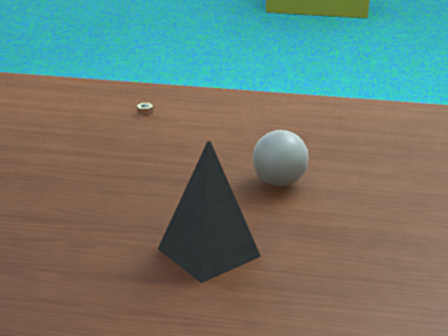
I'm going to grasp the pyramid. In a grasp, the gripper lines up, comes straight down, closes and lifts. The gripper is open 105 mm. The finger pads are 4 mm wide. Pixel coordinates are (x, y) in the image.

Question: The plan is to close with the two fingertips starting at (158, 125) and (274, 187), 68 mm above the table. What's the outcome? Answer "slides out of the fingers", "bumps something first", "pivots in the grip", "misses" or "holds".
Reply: holds
